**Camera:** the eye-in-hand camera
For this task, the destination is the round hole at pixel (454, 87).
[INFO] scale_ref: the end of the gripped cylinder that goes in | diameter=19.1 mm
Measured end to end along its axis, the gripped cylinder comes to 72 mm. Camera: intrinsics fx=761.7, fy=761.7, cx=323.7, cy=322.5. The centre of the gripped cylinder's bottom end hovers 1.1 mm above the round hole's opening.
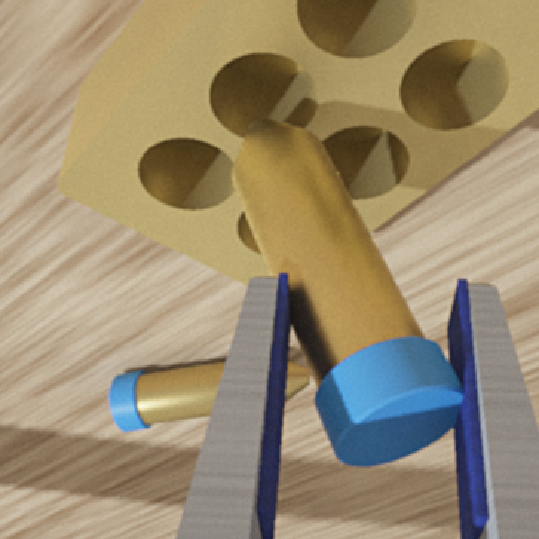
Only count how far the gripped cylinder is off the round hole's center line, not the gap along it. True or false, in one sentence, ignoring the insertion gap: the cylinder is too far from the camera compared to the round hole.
True, it is too far from the camera.
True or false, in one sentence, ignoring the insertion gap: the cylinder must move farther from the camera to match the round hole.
False, it must not move farther from the camera.
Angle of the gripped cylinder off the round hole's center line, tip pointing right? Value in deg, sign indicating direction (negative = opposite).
-18
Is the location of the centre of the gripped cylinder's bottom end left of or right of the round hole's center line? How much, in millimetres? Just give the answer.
Left, 38.9 mm
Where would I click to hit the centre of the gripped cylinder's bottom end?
(261, 130)
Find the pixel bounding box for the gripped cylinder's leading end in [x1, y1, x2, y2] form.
[247, 117, 275, 142]
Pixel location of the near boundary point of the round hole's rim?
(455, 39)
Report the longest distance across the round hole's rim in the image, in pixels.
113 px
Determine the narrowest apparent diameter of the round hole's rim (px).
88 px
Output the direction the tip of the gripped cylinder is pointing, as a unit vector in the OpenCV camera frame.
[-0.34, -0.77, 0.55]
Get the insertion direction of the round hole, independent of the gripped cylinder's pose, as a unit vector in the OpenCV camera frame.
[-0.04, -0.81, 0.58]
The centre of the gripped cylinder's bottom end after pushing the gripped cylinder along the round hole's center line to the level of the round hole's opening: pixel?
(261, 126)
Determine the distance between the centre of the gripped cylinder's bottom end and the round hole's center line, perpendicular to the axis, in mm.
39.1 mm
